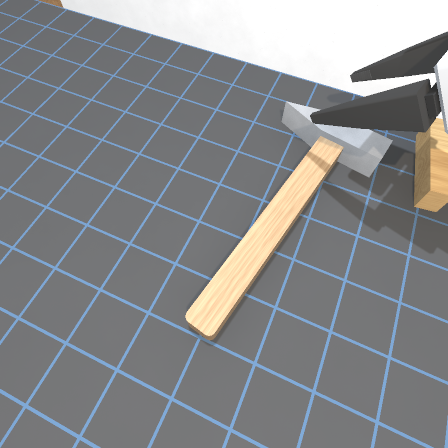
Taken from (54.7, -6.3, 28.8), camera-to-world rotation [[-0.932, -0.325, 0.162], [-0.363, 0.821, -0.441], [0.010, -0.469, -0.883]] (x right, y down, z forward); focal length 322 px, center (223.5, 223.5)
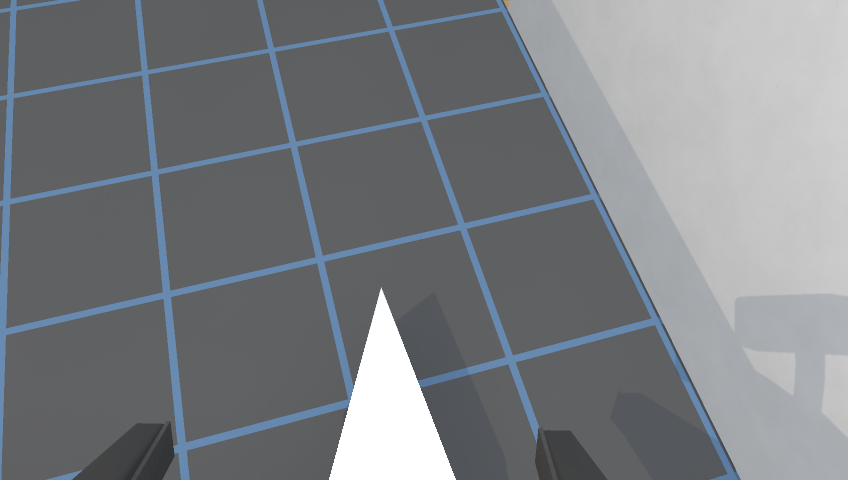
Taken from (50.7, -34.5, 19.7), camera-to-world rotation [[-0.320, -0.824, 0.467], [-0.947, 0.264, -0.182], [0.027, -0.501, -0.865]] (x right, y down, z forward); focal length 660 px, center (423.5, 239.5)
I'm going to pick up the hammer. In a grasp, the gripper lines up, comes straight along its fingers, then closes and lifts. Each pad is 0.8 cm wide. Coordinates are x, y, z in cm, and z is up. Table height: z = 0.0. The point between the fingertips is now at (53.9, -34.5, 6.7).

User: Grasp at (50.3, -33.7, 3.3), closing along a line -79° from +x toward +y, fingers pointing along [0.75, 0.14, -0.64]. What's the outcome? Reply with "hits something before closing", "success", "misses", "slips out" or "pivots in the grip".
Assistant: slips out
